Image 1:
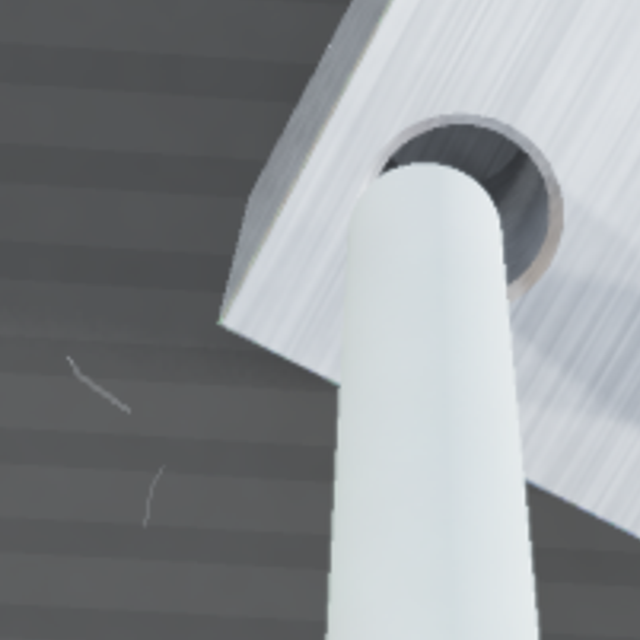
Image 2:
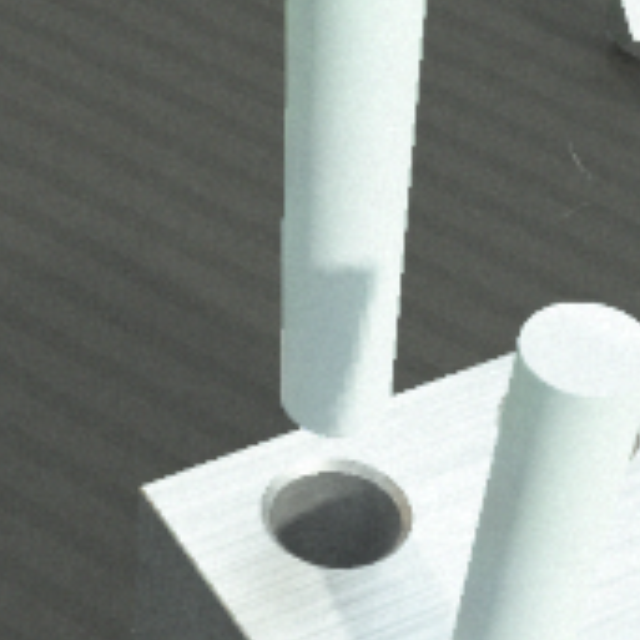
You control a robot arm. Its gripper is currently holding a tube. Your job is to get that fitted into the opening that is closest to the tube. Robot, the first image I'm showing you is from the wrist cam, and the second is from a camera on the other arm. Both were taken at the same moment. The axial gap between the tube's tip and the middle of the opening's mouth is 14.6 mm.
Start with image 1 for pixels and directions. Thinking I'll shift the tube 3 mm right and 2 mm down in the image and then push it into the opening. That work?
No. Swing the tube's back end 7 degrees up in the image, pivoting on its tip. Then make that move, and push it straight in.
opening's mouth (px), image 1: (460, 216)
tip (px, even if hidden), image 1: (424, 231)
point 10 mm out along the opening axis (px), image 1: (463, 245)
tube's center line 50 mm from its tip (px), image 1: (430, 523)
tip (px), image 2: (335, 399)
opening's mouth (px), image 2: (336, 512)
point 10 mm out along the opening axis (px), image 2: (345, 452)
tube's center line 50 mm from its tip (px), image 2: (353, 47)
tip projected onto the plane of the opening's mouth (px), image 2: (323, 488)
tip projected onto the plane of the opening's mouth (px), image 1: (423, 189)
